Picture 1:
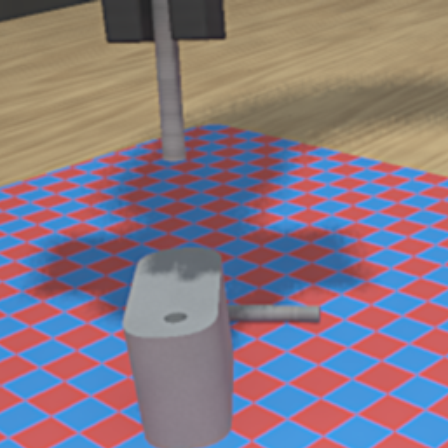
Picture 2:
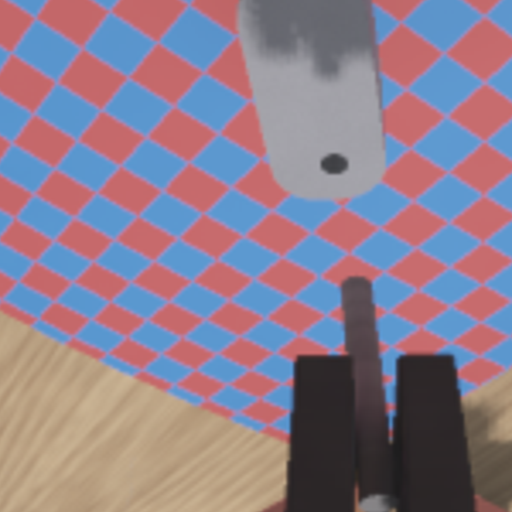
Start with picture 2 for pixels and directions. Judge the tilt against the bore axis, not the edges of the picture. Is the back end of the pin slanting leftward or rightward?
It slants rightward.

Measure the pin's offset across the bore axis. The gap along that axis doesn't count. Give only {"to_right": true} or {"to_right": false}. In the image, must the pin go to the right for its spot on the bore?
{"to_right": false}

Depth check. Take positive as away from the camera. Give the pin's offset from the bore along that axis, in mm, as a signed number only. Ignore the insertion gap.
-6.8

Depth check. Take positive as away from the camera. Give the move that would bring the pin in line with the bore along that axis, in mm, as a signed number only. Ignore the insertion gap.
+6.8

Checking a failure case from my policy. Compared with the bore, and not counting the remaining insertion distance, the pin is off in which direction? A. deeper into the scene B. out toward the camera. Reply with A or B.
B

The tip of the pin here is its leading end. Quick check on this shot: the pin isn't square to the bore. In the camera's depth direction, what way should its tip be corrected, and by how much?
Toward the camera, 4°
